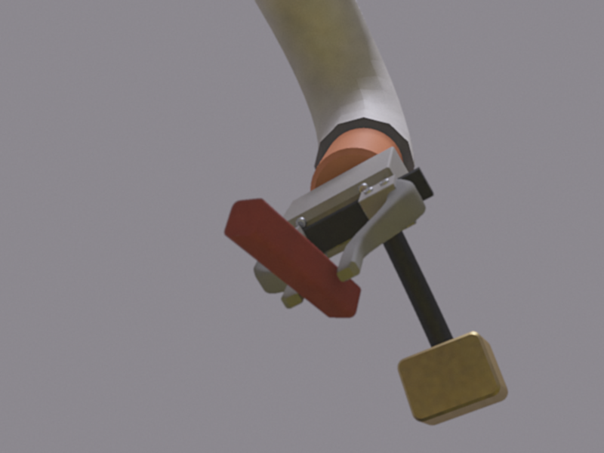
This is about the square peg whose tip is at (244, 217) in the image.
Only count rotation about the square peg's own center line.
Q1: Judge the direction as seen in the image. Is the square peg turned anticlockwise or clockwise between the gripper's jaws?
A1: Clockwise
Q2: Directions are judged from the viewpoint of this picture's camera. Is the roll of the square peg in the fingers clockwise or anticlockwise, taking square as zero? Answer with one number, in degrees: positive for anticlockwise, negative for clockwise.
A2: -28
